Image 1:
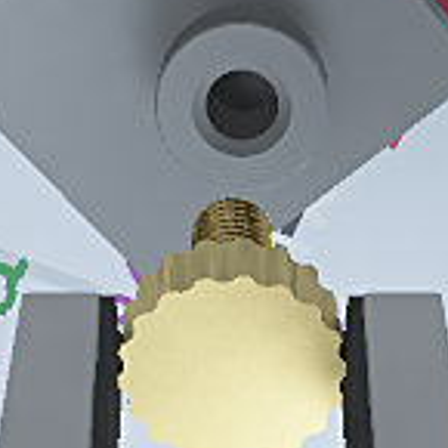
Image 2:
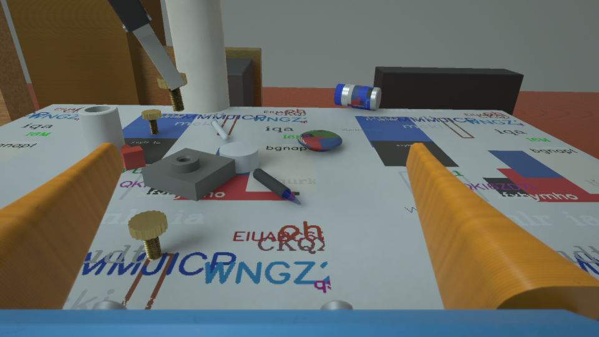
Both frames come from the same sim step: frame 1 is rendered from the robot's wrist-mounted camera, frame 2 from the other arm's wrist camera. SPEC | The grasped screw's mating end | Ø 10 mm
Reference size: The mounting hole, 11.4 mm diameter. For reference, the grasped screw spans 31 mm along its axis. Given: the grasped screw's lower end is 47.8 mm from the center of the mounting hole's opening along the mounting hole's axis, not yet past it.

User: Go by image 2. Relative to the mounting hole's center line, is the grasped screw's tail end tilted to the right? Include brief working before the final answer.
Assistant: Tip at (179, 110)
10 mm back along its center line: (176, 99)
If it were straight, that would be at (177, 99)
The difference has a component of 1.0 px to the left
At about 1.19 px/mm, that's 1.0 / 1.19 = 0.8 mm
Its tail end leans asin(0.8 / 10) = 5° that way, so its tip points to the right
=> no

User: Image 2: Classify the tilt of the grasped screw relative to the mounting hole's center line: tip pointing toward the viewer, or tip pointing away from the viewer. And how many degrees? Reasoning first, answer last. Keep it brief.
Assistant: If it were straight, the grasped screw would be seen about 75° from end-on
It's seen about 72° from end-on
Its tail end leans 75 - 72 = 3° toward the viewer, so its tip points away from the viewer
=> away, 3 degrees

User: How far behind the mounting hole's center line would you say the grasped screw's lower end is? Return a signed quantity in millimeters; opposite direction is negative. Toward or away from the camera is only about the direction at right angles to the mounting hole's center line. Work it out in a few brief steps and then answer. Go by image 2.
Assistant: Image 2: tip at (179, 110), mounting hole at (184, 158)
Image 1: tip at (232, 231), mounting hole at (241, 109)
Let g be the gap along the axis, d the offset away from image 2's camera, and s the offset to the right in image 2
s ≈ 0.8 mm
In image 2 it looks 44.0 mm out along the axis: 0.92 g + 0.39 d = 44.0
In image 1 it looks 0.0 mm across the axis (right is positive): -1.0 d + 0.01 s = 0.0
Solving: g = 47.8 mm, d = 0.0 mm
=> 0.0

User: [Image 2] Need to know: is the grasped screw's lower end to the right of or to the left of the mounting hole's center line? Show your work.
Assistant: Tip at (179, 110), mounting hole at (184, 158)
Gap along the axis ≈ 47.8 mm
Pushed straight in, it lands at (185, 158)
Its miss has a component of 0.9 px to the right
Scale that way ≈ 1.09 px/mm
Offset = 0.9 / 1.09 = 0.8 mm
=> right
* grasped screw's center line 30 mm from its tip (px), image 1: (232, 371)
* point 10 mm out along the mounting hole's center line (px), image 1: (240, 131)
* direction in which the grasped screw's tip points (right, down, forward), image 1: [0.00, -0.59, 0.81]
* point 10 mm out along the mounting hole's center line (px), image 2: (183, 149)
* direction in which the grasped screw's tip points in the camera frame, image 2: [0.05, 0.87, 0.49]
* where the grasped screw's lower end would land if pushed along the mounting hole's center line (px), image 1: (241, 104)
